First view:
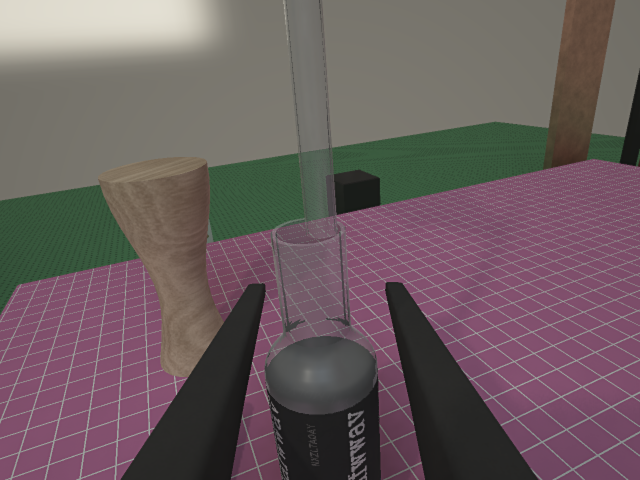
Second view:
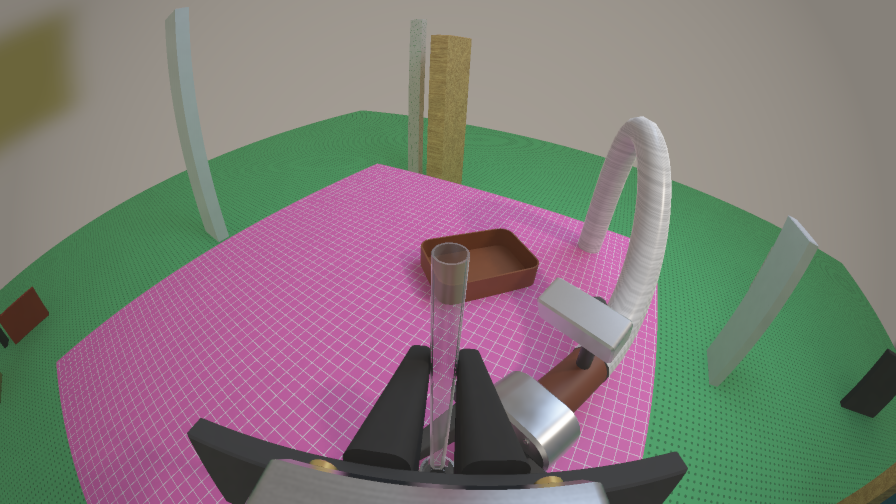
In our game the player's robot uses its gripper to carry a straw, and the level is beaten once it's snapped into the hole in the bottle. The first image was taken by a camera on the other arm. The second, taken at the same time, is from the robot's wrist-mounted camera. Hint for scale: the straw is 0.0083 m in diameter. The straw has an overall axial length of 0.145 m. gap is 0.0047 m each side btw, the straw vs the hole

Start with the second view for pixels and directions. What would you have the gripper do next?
Shift the straw 4.4 mm towards the camera. Then guide it straight in.
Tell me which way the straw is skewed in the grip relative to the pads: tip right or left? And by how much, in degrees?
0°
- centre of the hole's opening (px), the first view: (307, 230)
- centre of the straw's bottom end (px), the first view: (321, 232)
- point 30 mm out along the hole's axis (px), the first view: (296, 116)
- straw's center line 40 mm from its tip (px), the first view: (308, 69)
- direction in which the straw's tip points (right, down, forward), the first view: [0.08, 0.92, 0.39]
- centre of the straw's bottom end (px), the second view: (437, 463)
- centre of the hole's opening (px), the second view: (438, 470)
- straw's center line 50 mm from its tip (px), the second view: (439, 431)
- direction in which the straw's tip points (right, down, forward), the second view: [-0.04, 0.81, 0.58]
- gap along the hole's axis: 0.2 mm
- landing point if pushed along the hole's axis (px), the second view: (437, 463)
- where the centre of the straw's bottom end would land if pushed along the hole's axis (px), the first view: (321, 233)
